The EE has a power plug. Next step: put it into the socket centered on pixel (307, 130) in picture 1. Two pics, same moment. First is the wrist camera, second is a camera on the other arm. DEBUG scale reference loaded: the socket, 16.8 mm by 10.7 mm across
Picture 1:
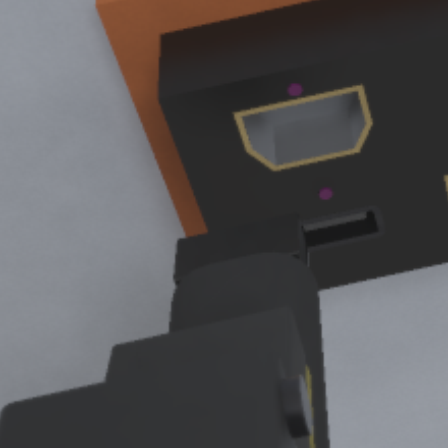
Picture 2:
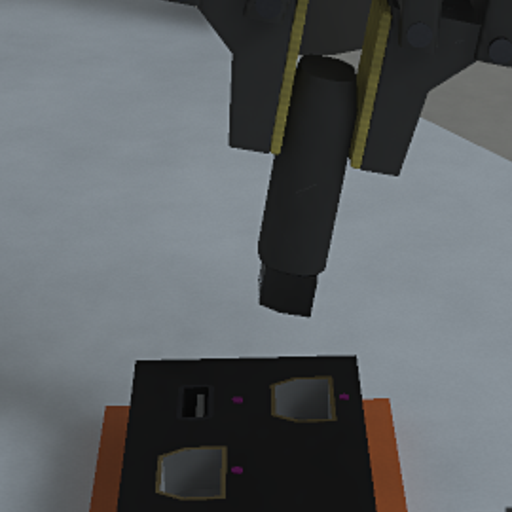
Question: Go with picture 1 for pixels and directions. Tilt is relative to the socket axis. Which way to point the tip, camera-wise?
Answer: Toward the camera.

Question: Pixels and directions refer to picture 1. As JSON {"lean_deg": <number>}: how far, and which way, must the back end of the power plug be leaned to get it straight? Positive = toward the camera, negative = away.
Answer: {"lean_deg": -11}

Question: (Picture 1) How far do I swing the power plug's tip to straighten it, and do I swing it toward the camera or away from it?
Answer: 11°, toward the camera

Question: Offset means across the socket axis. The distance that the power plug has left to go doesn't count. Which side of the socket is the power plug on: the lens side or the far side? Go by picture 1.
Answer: the far side

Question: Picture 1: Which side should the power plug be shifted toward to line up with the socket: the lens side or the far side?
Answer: the lens side

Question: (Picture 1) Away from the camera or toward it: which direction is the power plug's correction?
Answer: Toward the camera.

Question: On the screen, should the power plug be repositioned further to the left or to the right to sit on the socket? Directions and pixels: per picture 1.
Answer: It should be repositioned further to the right.

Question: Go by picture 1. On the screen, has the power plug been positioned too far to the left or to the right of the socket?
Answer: It has been positioned too far to the left.
